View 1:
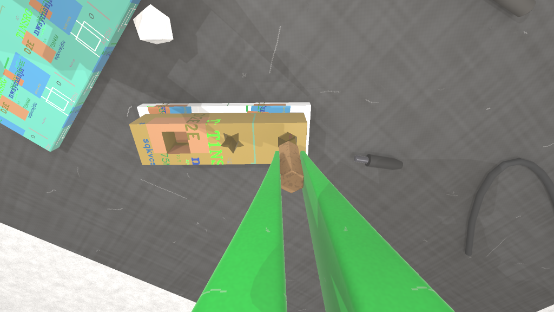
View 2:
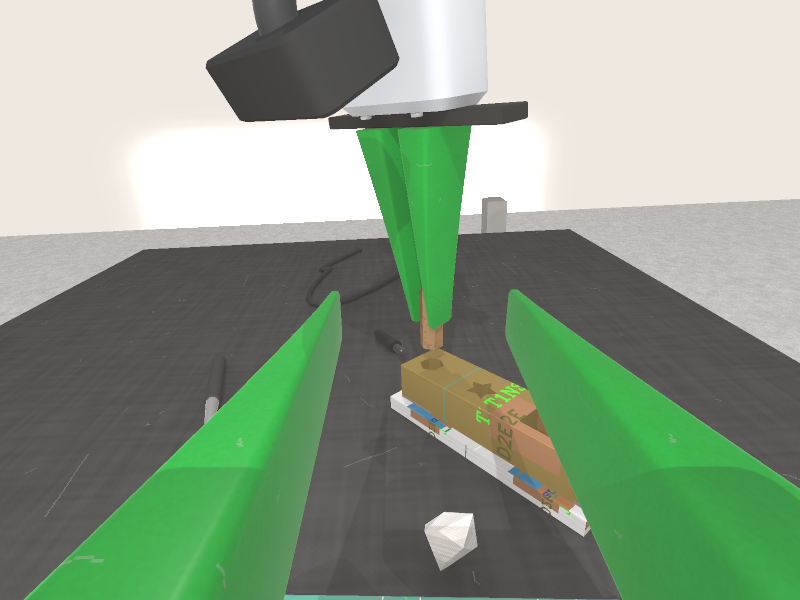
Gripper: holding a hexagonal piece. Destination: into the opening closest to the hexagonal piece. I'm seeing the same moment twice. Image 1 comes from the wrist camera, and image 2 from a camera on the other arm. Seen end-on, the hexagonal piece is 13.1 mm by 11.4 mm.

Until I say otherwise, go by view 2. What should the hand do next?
It's lined up and straight, so slide it straight in.
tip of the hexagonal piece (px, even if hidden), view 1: (288, 150)
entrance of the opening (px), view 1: (287, 142)
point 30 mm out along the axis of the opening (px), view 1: (290, 165)
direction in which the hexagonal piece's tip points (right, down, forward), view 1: [-0.01, -0.47, 0.88]
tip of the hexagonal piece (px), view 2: (431, 345)
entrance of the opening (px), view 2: (431, 364)
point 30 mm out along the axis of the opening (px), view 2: (431, 316)
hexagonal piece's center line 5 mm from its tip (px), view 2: (431, 337)
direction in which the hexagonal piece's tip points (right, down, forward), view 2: [0.04, 0.93, 0.38]
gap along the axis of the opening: 12.3 mm
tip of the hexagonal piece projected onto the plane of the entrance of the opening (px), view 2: (431, 364)
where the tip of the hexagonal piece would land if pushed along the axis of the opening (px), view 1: (287, 141)
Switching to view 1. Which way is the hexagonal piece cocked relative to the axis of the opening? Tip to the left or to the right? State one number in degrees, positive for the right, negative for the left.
0
